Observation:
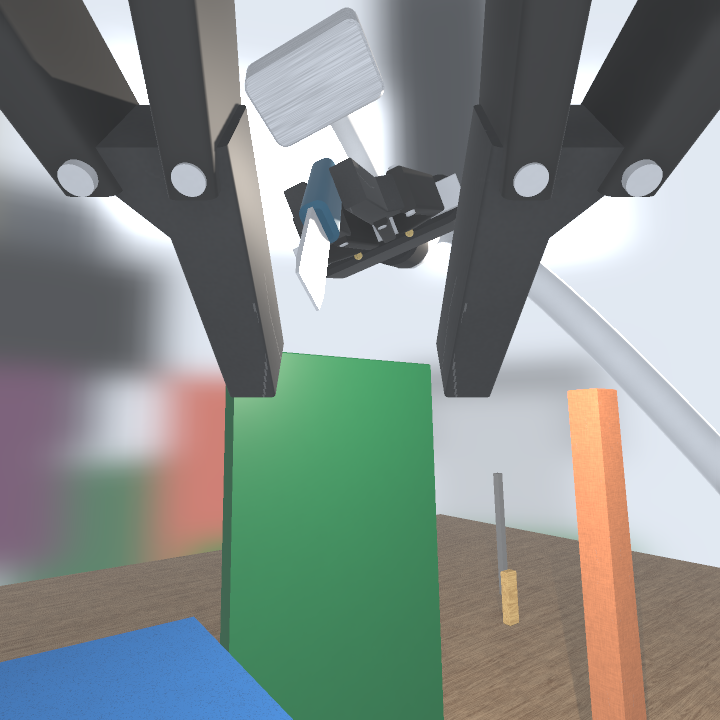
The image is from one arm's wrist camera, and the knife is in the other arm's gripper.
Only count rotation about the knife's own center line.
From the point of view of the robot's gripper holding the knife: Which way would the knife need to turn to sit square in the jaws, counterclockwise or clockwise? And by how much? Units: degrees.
3 degrees clockwise
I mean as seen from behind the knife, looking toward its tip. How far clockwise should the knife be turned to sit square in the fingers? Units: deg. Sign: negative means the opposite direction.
3
